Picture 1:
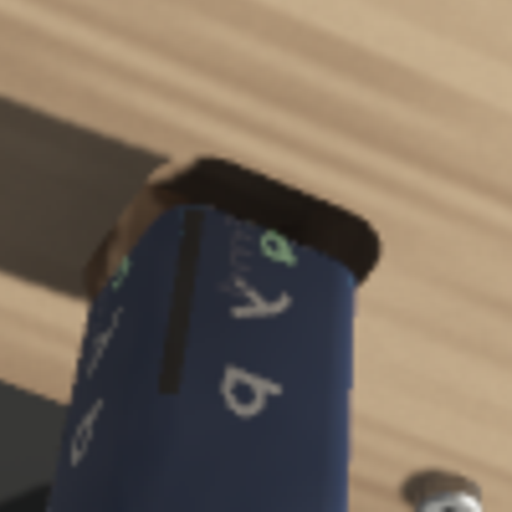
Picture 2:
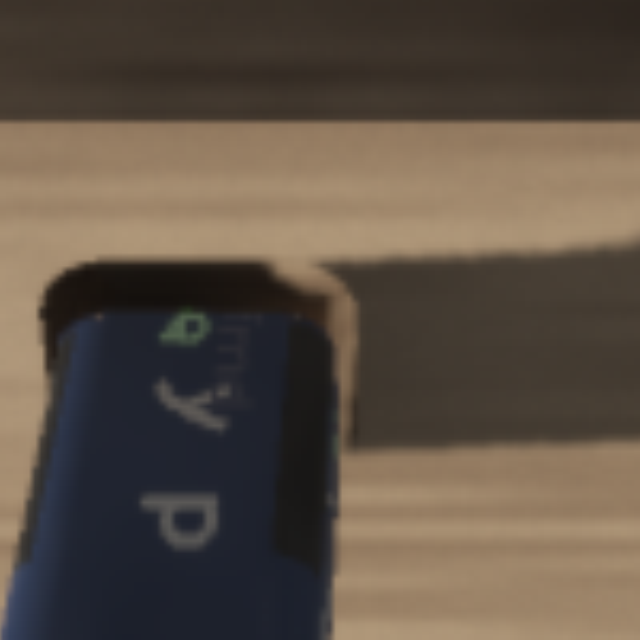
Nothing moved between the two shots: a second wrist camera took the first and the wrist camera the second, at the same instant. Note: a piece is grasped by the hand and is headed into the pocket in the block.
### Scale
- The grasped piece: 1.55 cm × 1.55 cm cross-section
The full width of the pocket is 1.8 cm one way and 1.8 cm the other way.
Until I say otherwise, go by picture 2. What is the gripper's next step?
It's lined up and straight, so push it straight in.
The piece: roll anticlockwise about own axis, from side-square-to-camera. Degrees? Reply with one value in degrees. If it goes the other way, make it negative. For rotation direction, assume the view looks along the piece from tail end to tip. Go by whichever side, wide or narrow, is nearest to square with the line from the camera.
8
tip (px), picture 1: (222, 292)
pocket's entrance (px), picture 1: (231, 265)
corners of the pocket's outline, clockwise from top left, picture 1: (177, 138), (404, 233), (281, 381), (62, 296)
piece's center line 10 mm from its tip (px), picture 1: (202, 451)
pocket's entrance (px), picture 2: (201, 369)
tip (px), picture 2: (203, 397)
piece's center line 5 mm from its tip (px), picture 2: (191, 493)
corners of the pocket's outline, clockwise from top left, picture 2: (33, 259), (354, 258), (360, 473), (57, 474)
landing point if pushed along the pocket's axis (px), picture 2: (207, 365)
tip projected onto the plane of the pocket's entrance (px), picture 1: (225, 266)
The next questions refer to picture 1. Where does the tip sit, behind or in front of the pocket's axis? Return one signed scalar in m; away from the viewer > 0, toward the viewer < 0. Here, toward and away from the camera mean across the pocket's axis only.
0.000
